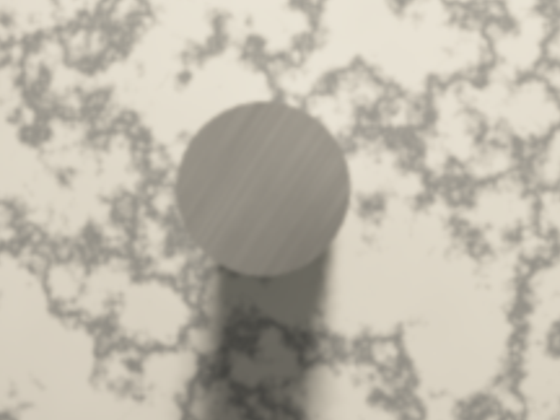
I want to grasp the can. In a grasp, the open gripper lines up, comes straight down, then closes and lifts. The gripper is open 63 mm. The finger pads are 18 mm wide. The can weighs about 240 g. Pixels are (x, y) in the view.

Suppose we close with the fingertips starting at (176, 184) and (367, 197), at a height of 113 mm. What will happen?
It's held firmly, and lifts cleanly.
